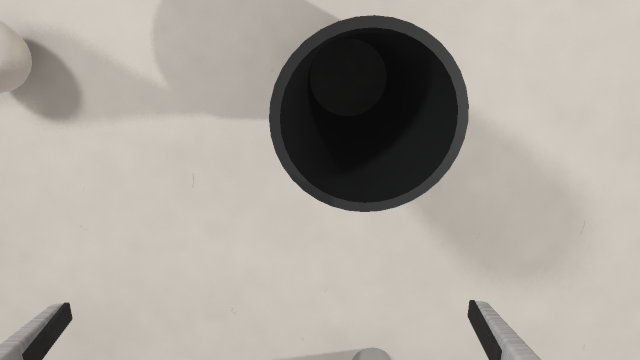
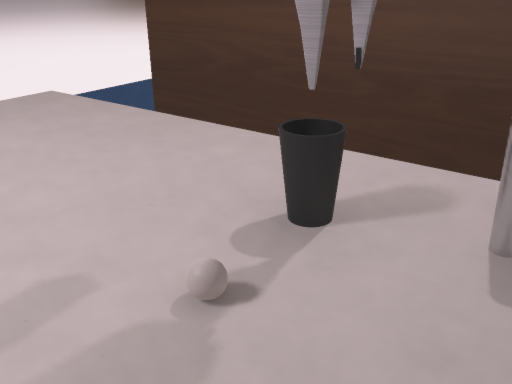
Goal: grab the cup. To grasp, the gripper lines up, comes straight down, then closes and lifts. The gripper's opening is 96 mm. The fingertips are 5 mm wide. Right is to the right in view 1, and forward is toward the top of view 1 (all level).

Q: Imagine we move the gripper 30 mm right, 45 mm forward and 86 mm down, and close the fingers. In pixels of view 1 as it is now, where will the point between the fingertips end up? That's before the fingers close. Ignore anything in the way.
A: (364, 71)

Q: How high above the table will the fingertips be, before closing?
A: 63 mm

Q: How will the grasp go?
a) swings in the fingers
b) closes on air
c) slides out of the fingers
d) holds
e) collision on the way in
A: d
